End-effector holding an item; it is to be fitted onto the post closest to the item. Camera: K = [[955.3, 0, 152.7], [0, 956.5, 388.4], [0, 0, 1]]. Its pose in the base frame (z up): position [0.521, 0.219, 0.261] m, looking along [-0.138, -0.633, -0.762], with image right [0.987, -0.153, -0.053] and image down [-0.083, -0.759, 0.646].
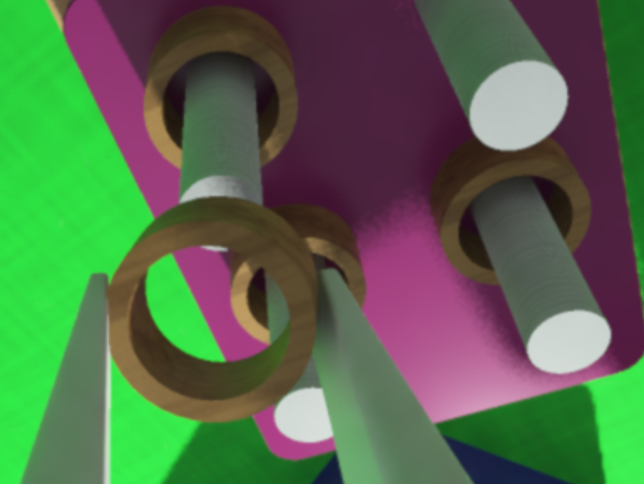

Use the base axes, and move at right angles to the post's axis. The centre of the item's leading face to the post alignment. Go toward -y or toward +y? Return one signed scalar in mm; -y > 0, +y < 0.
-5
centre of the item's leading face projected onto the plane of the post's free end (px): (219, 239)
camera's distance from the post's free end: 15.7 cm

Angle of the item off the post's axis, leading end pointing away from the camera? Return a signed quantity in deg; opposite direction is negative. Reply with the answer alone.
+16

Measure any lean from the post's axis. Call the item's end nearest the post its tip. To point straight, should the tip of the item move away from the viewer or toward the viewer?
toward

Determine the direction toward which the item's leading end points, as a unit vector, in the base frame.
[0.09, -0.28, -0.96]
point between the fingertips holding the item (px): (211, 303)

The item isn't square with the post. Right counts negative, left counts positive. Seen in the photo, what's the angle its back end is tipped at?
7°

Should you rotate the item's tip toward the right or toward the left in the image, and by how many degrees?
Toward the left, 7°
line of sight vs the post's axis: 30 degrees

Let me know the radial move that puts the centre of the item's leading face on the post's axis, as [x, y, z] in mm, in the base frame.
[0.6, 4.7, 0.0]
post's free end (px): (220, 214)

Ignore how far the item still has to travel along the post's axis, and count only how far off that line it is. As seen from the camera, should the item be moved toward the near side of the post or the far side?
near

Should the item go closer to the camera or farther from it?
Closer
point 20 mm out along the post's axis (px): (220, 284)
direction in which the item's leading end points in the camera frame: [0.18, -0.41, 0.89]

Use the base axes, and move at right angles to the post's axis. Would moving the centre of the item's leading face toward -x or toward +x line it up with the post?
+x
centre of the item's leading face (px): (219, 292)

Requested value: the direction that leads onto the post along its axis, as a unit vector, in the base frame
[0.00, 0.00, -1.00]
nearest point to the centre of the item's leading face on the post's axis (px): (220, 266)
